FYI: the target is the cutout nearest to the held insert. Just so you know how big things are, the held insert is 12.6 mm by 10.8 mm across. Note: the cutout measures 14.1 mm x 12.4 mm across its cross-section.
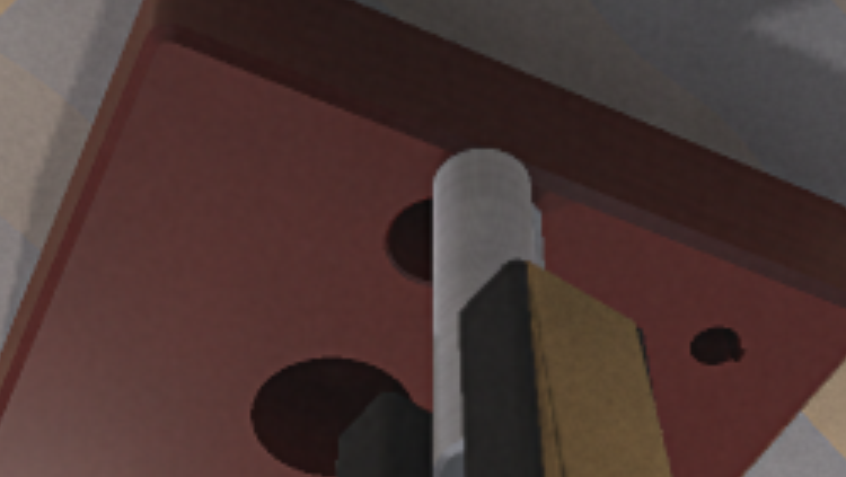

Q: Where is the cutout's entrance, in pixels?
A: [442, 242]
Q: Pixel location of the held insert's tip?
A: [481, 185]
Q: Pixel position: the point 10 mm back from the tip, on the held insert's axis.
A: [483, 242]
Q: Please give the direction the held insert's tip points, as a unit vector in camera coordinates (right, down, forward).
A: [0.01, -0.72, 0.70]
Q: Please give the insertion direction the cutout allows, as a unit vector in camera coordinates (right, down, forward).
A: [0.00, -0.70, 0.72]
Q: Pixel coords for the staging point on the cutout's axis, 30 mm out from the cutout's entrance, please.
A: [446, 424]
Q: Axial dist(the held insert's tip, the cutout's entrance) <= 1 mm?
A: yes
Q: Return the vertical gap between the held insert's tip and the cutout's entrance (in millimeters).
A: 0 mm
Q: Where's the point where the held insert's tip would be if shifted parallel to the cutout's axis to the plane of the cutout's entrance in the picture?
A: [481, 183]
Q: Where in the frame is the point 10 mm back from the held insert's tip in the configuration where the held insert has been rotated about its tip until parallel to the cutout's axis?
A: [484, 240]
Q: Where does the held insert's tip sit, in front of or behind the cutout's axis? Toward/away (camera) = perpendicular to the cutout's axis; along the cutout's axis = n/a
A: in front
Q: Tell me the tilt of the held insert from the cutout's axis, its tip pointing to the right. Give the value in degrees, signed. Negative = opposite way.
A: 0.7
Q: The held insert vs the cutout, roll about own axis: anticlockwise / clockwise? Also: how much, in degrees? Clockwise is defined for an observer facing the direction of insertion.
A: clockwise, 10.2°
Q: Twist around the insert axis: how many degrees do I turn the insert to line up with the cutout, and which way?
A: 10.2°, counterclockwise
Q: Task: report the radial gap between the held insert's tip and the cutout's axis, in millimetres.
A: 9 mm
